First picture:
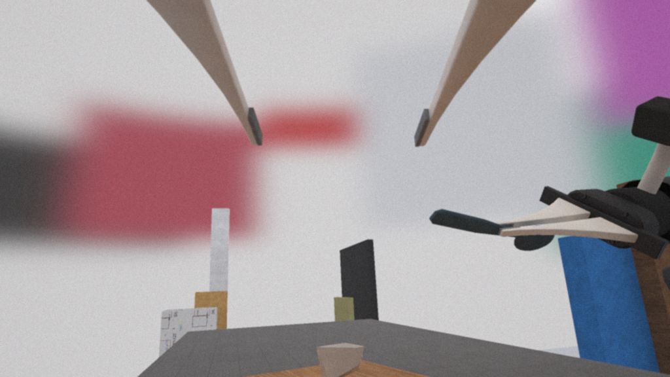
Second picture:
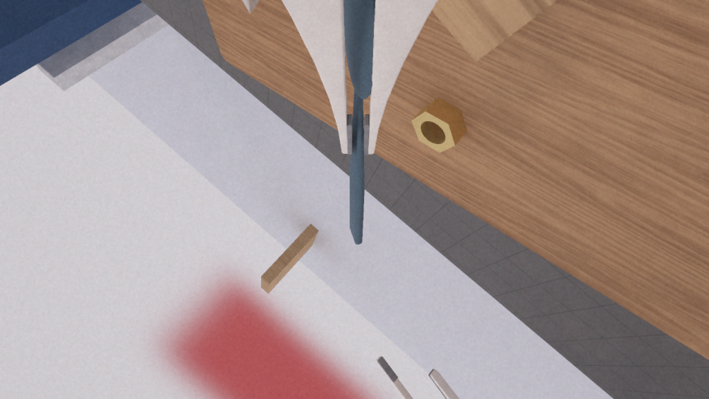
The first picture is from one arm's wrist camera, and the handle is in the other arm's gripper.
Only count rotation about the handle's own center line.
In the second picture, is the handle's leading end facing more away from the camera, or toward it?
Away
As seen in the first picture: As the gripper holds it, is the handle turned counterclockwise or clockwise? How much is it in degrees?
Clockwise, 17 degrees
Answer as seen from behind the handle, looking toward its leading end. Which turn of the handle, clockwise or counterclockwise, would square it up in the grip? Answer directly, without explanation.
Clockwise
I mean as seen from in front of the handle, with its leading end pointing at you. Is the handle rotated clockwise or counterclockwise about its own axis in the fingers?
Clockwise
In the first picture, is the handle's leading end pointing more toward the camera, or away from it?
Toward
